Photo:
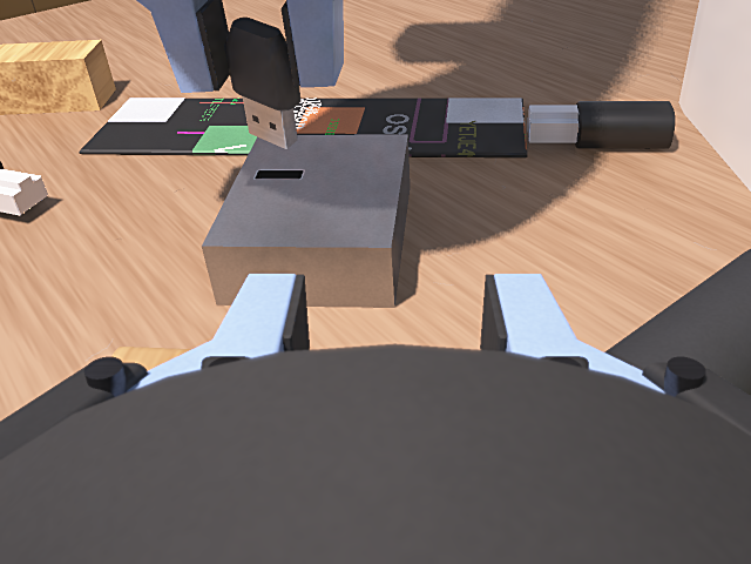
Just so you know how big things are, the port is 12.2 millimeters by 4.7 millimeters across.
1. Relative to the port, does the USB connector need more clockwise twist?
No.
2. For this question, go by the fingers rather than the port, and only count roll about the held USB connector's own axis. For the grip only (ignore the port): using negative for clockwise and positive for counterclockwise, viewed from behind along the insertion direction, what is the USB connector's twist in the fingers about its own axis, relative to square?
-29°
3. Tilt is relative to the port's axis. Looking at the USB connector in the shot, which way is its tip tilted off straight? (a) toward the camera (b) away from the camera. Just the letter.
b
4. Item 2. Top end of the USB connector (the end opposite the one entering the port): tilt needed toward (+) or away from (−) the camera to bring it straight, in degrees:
-11°
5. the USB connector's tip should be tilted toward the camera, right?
yes
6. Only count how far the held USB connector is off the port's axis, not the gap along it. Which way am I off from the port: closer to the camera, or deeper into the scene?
Closer to the camera.
